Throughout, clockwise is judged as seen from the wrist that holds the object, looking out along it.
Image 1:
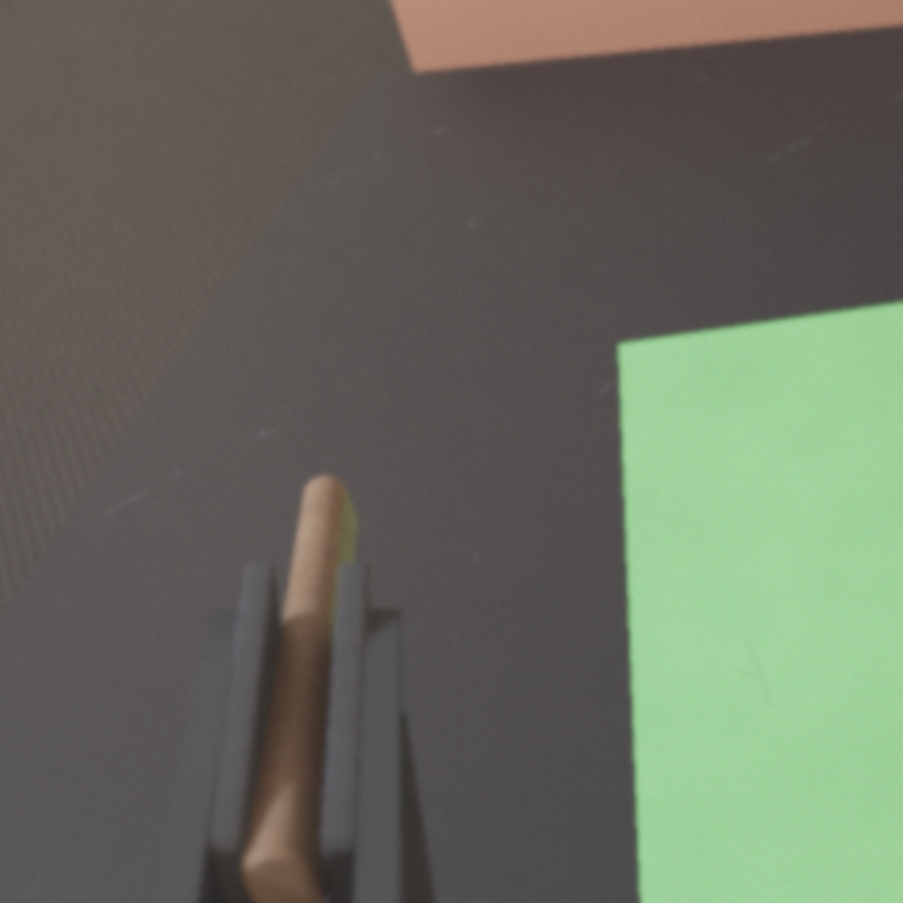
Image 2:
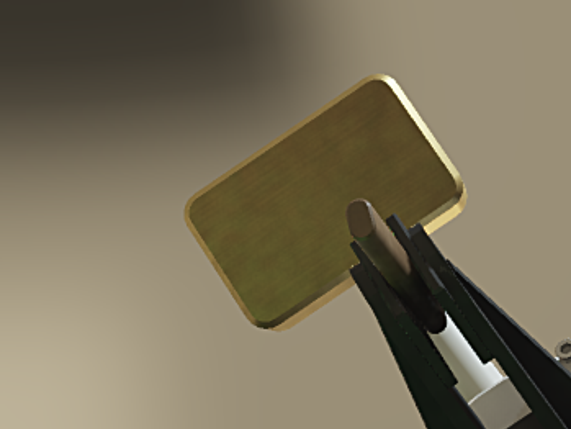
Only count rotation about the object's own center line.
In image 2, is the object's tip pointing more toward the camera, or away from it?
Toward
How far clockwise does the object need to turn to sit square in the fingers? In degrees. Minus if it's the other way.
17
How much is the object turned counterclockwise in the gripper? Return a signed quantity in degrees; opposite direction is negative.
17
